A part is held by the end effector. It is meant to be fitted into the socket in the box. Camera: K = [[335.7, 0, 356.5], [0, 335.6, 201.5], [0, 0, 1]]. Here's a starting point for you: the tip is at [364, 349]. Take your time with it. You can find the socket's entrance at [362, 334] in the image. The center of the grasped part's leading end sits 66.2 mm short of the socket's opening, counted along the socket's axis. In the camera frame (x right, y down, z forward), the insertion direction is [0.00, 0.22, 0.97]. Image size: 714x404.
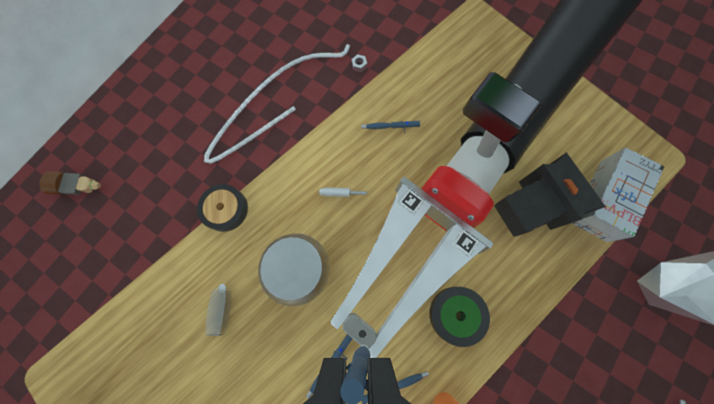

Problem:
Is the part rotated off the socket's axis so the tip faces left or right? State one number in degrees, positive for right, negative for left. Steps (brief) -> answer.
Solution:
Tip at [364, 349]
50 mm back along its center line: [356, 377]
If it were straight, that would be at [367, 379]
The difference has a component of 11.1 px left
At about 3.0 px/mm, that's 11.1 / 3.0 = 3.7 mm
Its tail end leans asin(3.7 / 50) = 4° that way, so its tip points right
So: 4
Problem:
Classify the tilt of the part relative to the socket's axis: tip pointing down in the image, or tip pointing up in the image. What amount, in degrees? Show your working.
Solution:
Tip at [364, 349]
50 mm back along its center line: [356, 377]
If it were straight, that would be at [367, 379]
The difference has a component of 2.2 px up in the image
At about 3.28 px/mm, that's 2.2 / 3.28 = 0.7 mm
Its tail end leans asin(0.7 / 50) = 1° that way, so its tip points down in the image
So: Down, 1 deg
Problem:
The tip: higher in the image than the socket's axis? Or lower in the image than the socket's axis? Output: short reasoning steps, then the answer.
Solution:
Tip at [364, 349], socket at [362, 334]
Gap along the axis ≈ 66.2 mm
Pushed straight in, it lands at [362, 329]
Its miss has a component of 4.9 px up in the image
Scale that way ≈ 1.58 px/mm
Offset = 4.9 / 1.58 = 3.1 mm
So: Higher
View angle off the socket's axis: 9 deg
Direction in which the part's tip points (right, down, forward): [0.07, 0.24, 0.97]
